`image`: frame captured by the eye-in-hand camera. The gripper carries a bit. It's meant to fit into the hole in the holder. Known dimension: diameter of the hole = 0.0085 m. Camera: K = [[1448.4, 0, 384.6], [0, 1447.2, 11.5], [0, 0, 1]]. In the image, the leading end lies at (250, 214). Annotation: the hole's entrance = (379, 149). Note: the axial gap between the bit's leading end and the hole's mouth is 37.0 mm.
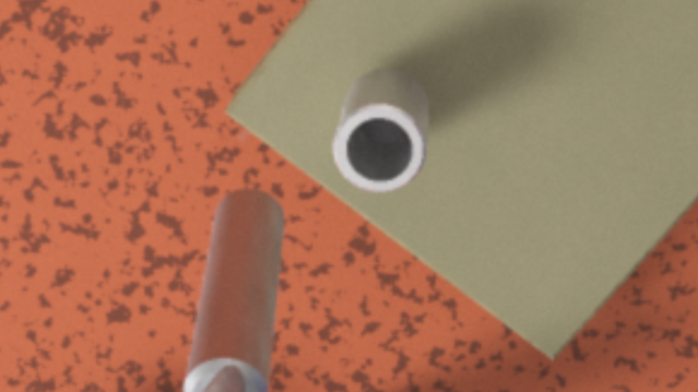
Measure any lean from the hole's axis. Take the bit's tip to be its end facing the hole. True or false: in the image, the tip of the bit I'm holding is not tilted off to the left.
False
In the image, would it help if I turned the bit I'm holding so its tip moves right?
Yes
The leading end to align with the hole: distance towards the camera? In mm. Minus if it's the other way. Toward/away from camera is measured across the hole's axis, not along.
-2
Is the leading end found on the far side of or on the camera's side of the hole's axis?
camera's side
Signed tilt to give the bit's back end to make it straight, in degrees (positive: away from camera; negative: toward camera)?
-10°
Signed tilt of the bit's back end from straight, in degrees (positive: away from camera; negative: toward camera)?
+10°
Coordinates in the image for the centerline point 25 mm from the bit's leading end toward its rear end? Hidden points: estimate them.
(229, 369)
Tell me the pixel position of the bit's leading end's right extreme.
(277, 220)
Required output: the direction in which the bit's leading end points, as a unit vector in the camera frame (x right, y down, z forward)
[-0.01, -0.41, 0.91]
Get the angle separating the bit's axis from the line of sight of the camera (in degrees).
32°
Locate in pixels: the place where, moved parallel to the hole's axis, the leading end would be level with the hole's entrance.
(291, 110)
